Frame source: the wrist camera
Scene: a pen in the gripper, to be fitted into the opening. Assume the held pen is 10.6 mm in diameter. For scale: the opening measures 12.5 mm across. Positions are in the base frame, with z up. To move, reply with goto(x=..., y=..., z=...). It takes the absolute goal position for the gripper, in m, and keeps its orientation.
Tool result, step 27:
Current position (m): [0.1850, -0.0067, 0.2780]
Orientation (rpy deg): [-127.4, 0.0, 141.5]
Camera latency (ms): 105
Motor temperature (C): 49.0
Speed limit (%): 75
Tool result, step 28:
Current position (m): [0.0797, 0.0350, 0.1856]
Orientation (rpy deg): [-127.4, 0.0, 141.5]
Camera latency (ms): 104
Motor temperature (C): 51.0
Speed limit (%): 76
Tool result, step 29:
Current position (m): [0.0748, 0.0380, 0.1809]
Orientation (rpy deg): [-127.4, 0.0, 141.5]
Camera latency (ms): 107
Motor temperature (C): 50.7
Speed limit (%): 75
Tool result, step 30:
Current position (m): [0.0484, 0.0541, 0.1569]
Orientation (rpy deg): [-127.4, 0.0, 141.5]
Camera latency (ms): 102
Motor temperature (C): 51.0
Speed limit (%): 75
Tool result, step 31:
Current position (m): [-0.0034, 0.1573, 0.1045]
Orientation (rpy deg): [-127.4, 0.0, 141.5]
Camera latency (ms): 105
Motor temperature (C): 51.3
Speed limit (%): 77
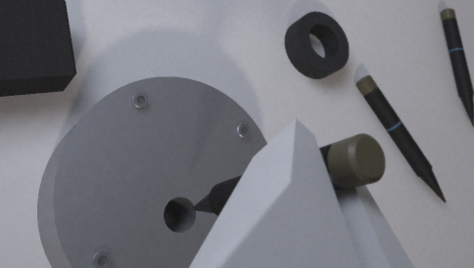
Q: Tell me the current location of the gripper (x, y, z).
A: [-0.0034, 0.1573, 0.1045]
